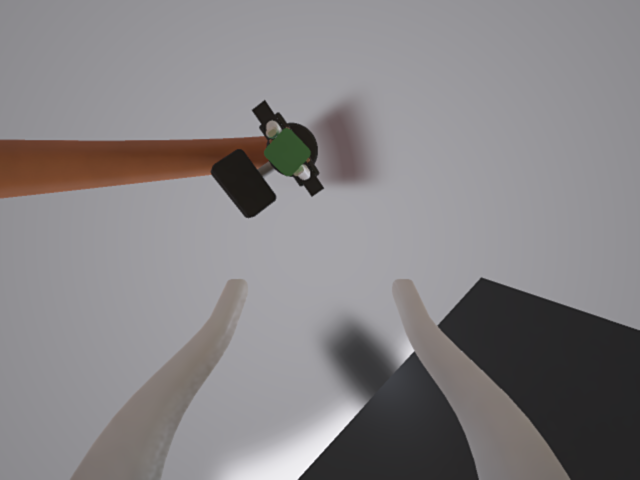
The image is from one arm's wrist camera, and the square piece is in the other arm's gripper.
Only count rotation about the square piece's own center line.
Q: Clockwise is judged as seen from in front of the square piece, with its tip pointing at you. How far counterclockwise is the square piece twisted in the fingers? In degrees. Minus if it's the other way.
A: 11
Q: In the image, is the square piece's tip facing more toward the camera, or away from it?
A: toward
